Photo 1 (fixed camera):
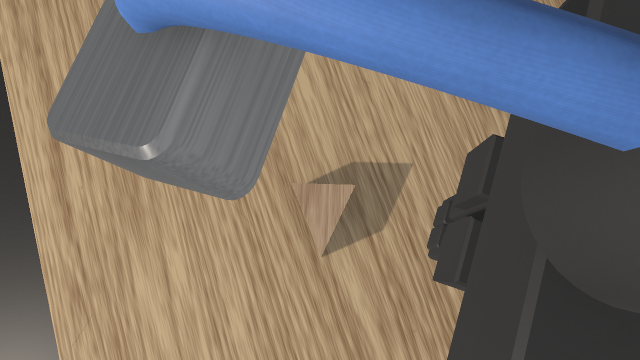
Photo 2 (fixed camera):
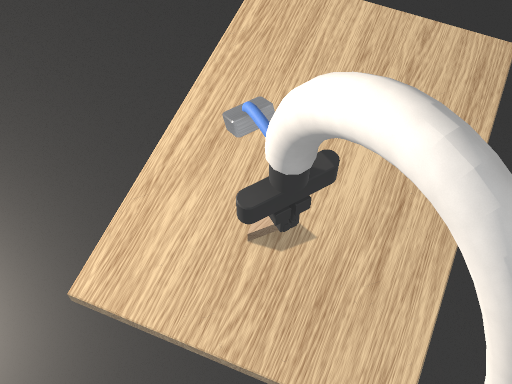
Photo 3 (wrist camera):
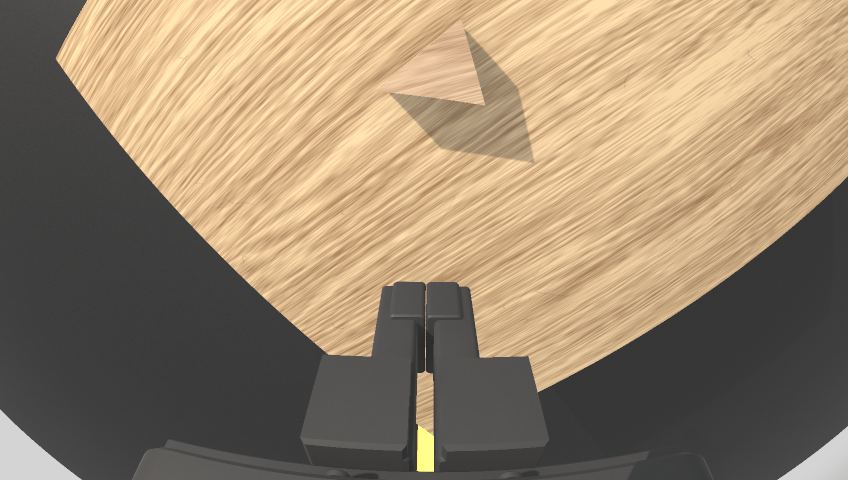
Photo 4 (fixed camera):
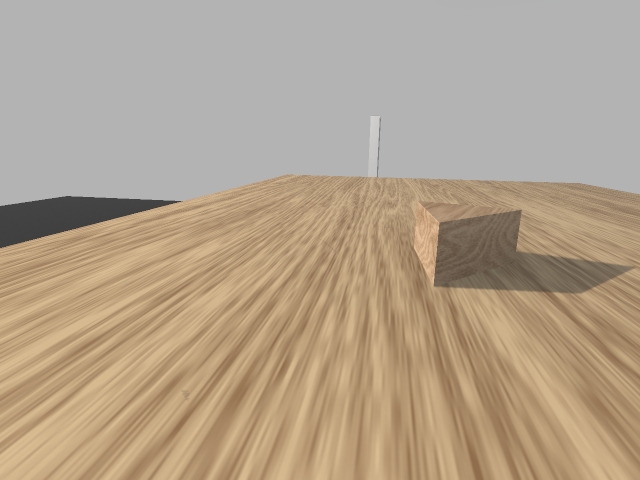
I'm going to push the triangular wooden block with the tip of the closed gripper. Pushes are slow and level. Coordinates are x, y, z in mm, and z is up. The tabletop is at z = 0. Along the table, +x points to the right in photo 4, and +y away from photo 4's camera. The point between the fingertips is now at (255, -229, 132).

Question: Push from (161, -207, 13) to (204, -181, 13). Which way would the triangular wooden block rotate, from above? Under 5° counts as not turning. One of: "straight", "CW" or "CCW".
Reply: CCW
